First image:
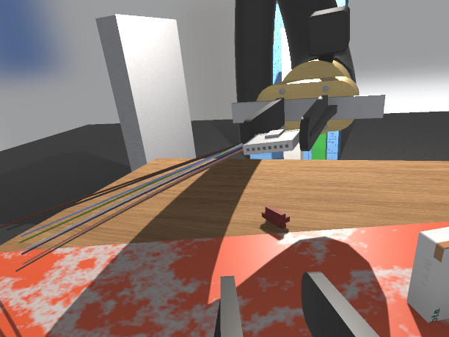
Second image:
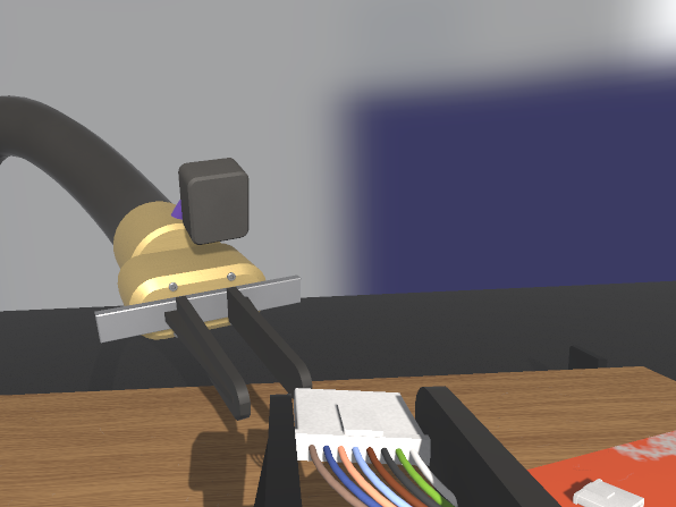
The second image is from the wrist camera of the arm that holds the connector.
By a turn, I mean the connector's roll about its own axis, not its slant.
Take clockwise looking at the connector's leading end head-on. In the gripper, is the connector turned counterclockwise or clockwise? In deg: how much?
6 degrees counterclockwise
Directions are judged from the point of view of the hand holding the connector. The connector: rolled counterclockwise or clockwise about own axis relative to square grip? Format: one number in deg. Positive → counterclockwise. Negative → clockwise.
-6
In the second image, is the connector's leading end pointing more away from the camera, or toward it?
away
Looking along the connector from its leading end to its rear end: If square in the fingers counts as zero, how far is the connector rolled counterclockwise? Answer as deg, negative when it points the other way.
+6
